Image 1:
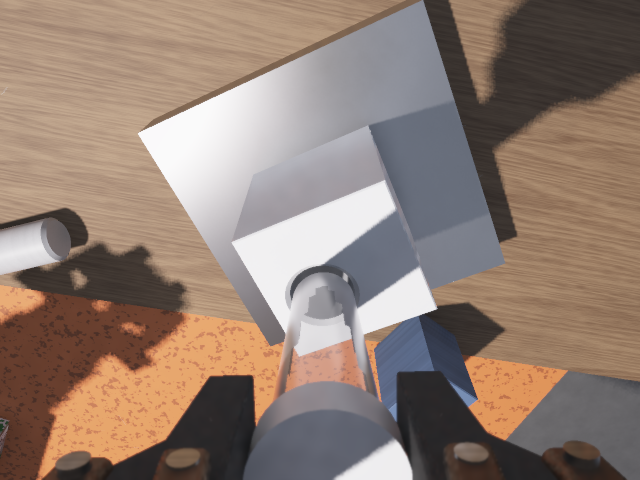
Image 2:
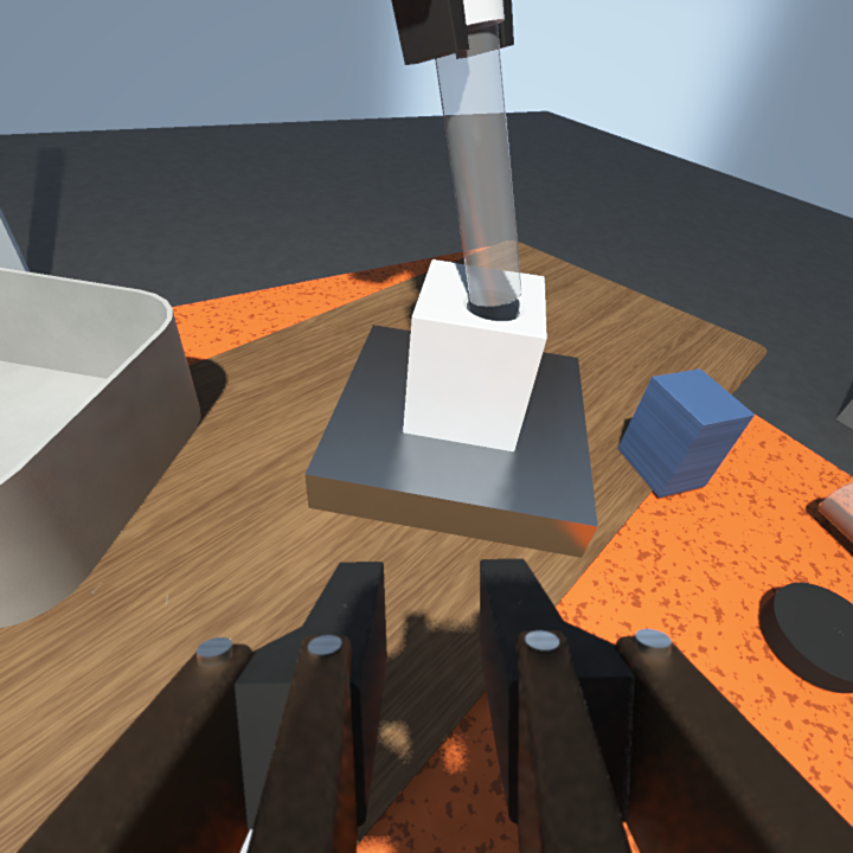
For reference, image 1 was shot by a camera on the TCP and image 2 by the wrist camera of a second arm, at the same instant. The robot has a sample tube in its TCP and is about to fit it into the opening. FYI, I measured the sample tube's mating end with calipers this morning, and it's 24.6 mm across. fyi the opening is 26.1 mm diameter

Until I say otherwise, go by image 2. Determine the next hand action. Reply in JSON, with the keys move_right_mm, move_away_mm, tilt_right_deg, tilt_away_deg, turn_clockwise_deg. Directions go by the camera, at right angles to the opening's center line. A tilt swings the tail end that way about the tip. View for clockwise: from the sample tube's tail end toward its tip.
{"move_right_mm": -0.5, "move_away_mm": -0.3, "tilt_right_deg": 17, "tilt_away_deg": -7, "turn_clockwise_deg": 0}
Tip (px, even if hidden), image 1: (323, 302)
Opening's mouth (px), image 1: (322, 296)
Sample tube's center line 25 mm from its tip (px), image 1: (324, 322)
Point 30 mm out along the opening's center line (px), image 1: (322, 344)
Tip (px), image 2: (496, 298)
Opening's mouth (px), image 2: (493, 305)
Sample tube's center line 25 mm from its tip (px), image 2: (489, 244)
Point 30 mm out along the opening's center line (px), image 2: (505, 244)
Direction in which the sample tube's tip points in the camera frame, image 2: [0.19, 0.83, 0.53]
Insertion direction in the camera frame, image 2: [-0.09, 0.74, 0.67]
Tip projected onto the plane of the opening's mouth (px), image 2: (494, 305)
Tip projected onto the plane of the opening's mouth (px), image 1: (323, 296)

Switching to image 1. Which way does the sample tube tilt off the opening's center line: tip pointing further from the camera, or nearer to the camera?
Further

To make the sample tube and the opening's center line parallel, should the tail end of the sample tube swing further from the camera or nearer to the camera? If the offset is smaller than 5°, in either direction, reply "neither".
Further
